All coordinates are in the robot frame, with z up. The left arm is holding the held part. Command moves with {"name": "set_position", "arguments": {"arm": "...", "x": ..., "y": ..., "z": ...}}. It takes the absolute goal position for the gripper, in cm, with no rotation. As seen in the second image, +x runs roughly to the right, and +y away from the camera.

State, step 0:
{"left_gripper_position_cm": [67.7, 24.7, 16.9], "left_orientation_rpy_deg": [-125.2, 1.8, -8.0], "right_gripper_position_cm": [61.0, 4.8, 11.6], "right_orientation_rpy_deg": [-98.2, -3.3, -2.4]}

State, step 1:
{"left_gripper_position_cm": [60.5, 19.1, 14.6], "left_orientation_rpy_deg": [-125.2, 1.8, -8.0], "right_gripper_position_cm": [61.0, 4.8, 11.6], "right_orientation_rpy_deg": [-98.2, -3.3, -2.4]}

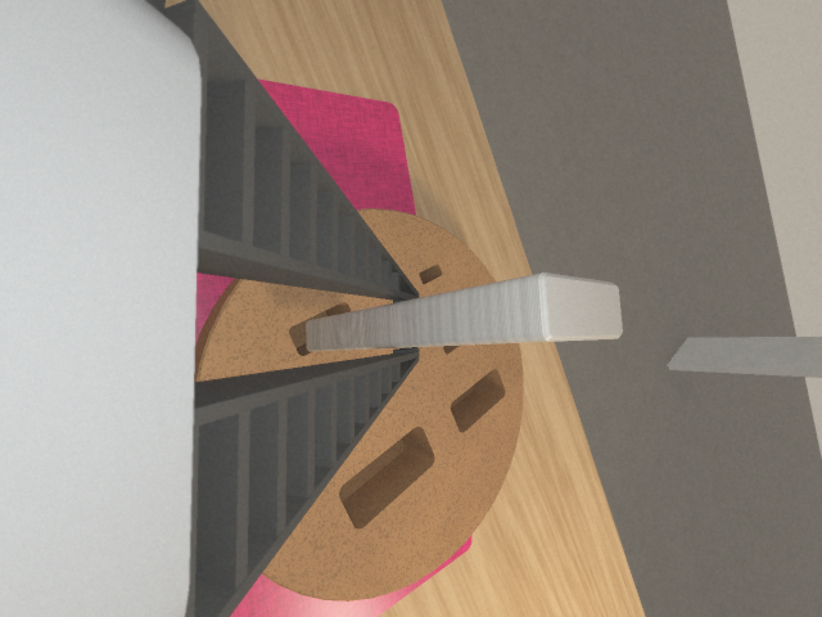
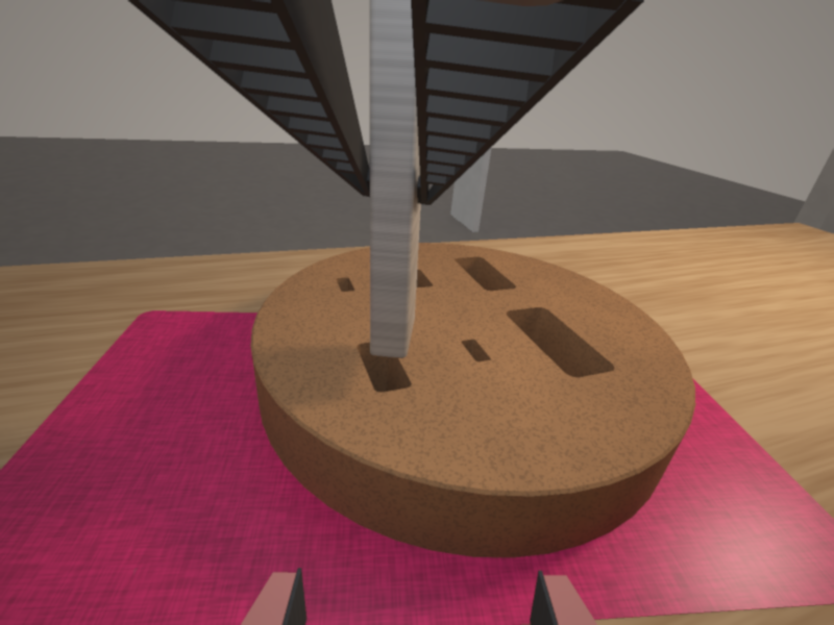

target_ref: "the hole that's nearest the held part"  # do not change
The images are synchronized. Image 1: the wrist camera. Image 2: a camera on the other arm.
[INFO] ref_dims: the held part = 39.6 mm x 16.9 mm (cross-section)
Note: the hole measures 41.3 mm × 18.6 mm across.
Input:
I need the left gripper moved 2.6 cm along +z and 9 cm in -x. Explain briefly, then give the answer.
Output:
Now at [60.5, 19.1, 14.6]
Move by [-9.0, 0.0, 2.6]
x: 60.5 - 9.0 = 51.5
y: 19.1 + 0.0 = 19.1
z: 14.6 + 2.6 = 17.2
=> {"name": "set_position", "arguments": {"arm": "left", "x": 51.5, "y": 19.1, "z": 17.2}}
